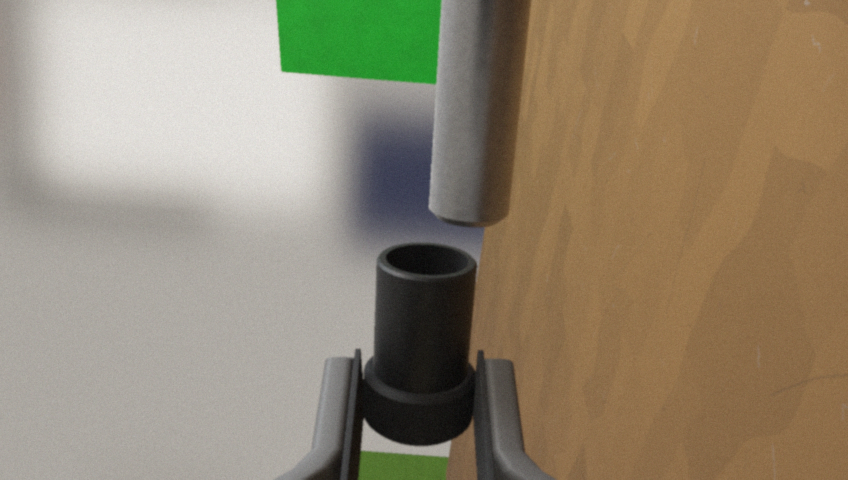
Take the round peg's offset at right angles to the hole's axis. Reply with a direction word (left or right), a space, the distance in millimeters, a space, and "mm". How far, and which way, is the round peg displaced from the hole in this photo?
right 6 mm
